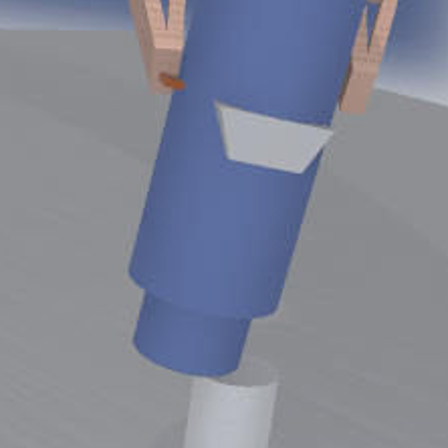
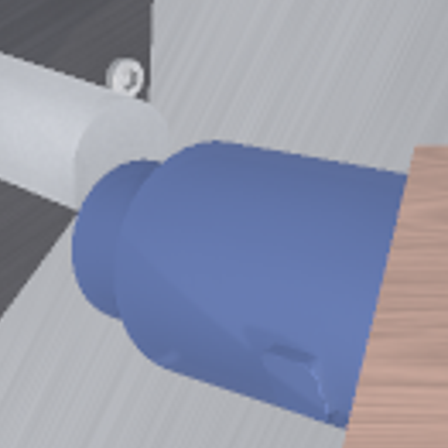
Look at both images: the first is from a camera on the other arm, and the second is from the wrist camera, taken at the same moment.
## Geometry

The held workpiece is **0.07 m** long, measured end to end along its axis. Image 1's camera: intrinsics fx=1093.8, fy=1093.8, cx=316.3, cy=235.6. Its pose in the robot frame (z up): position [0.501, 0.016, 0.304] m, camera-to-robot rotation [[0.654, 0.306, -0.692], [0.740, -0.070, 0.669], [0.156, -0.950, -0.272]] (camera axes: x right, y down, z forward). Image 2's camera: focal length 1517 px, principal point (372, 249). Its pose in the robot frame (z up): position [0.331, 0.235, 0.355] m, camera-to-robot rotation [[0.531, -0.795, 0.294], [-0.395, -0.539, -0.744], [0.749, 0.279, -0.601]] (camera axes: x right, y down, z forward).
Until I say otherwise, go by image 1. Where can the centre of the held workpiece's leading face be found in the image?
(185, 352)
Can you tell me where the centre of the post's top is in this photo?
(237, 368)
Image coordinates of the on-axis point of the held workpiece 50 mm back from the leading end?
(264, 61)
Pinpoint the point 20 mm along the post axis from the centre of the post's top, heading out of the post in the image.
(254, 255)
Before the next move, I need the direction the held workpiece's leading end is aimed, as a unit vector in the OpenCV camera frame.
[-0.27, 0.93, 0.25]
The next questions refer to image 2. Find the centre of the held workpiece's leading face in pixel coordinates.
(135, 239)
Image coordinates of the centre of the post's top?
(123, 161)
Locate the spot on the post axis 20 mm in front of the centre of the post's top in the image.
(251, 208)
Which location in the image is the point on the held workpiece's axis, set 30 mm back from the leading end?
(329, 289)
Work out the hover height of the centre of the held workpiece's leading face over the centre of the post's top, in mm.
1.7 mm
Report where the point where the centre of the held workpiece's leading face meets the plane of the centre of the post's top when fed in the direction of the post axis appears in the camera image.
(125, 235)
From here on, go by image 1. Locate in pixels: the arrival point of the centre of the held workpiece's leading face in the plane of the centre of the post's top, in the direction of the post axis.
(184, 361)
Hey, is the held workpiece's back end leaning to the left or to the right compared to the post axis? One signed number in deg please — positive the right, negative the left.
7
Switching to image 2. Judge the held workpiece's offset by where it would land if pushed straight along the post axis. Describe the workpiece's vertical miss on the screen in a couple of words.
Too far down
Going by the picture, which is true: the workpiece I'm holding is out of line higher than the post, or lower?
lower
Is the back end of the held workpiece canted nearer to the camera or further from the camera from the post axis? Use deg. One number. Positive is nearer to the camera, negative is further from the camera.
4
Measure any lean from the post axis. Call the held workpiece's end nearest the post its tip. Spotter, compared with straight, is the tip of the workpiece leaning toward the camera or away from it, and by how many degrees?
Away from the camera, 4°
